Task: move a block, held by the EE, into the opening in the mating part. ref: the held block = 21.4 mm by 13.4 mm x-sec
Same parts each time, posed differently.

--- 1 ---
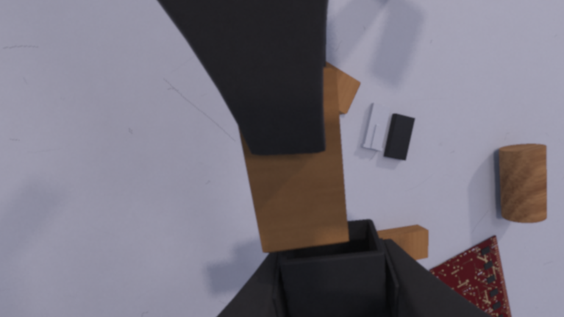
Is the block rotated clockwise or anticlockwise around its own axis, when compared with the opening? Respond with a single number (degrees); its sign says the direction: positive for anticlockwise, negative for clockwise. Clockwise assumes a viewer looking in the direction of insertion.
4
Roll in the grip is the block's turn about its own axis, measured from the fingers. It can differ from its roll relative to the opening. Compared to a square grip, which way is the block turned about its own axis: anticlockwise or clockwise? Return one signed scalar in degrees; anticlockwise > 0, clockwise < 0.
9
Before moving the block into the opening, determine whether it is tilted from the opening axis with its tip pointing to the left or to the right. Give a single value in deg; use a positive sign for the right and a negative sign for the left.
0

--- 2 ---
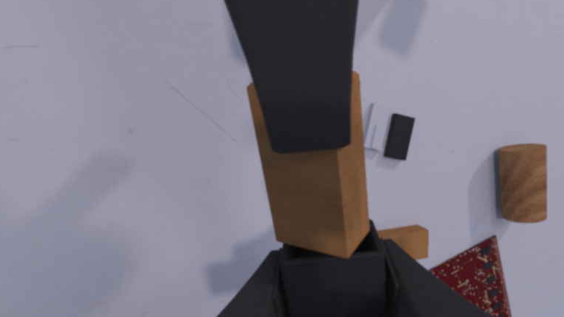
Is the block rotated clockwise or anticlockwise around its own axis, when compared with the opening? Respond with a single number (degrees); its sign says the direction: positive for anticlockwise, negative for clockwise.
-32
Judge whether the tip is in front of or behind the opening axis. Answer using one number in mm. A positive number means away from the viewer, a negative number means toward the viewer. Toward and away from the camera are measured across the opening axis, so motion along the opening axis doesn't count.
0
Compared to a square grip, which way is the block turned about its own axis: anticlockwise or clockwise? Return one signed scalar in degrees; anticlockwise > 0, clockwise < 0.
-32
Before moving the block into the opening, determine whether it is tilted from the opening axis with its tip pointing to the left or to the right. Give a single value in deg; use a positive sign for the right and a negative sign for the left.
1

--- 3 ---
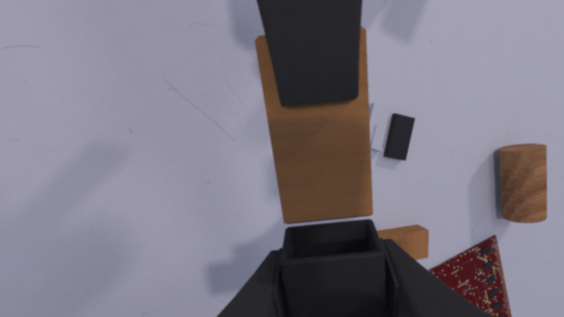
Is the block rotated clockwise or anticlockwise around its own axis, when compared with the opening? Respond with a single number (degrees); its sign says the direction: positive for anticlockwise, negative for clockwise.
0
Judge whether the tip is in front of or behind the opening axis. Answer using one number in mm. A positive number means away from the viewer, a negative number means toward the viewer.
0
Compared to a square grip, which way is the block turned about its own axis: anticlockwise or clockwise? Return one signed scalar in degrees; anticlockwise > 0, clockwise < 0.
0
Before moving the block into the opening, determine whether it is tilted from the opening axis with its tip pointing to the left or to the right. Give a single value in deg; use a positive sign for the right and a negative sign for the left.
0

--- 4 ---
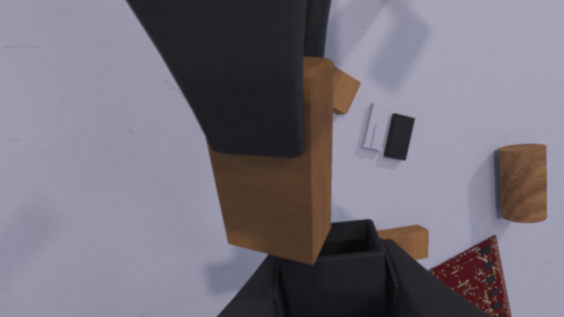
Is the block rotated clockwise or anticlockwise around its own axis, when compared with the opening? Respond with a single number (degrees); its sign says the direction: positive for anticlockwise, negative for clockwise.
-20
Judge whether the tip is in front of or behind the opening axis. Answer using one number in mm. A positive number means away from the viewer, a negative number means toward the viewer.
-4
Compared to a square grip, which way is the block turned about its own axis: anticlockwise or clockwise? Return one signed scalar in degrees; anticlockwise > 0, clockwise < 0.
-11
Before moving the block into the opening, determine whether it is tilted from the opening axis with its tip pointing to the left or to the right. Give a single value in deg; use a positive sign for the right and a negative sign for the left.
-4

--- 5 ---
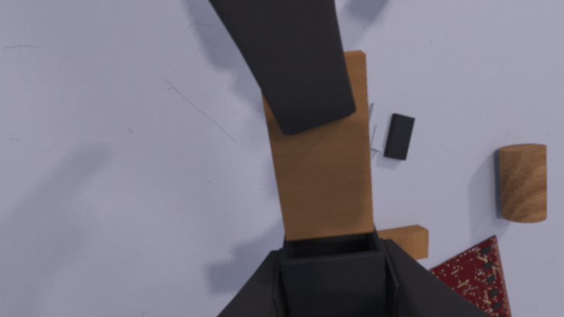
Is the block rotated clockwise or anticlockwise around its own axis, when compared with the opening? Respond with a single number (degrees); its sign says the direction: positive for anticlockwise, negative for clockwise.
0
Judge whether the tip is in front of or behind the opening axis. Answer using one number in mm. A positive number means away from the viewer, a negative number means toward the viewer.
0
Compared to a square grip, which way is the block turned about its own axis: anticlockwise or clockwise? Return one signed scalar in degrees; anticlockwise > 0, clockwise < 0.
0
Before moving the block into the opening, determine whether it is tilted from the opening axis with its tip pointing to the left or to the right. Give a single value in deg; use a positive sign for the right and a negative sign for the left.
0

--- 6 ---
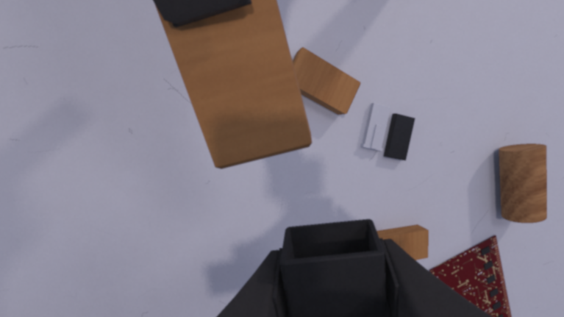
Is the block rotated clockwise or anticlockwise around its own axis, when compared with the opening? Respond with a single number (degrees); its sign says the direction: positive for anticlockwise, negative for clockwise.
2
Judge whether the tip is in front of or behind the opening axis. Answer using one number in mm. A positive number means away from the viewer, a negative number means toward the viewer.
0
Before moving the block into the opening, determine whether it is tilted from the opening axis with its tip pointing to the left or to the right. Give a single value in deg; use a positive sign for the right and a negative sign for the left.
8

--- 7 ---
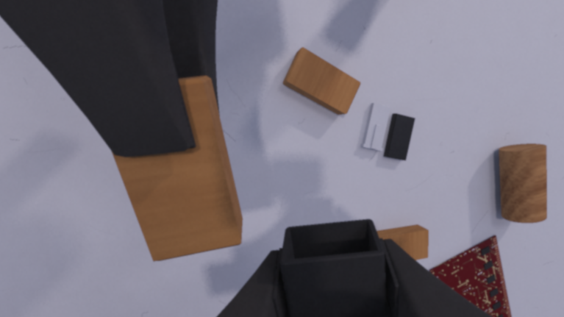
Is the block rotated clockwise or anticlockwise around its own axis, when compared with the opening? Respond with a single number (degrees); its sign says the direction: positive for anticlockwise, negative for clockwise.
10
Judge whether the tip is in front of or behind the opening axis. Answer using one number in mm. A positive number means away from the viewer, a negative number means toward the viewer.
10
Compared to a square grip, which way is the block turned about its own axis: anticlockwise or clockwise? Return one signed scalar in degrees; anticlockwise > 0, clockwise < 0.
10
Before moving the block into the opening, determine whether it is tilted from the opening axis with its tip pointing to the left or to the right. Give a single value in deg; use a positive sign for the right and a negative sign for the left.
1

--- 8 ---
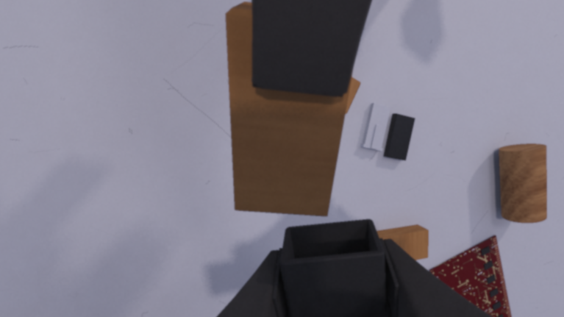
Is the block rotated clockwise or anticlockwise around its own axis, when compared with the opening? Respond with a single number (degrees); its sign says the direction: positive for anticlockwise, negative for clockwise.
1
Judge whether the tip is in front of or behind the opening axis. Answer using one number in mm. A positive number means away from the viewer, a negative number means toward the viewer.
0
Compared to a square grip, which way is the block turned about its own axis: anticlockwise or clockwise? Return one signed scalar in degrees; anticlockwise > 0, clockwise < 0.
-6
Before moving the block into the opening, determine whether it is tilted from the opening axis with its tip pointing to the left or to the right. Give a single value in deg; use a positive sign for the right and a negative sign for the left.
-11
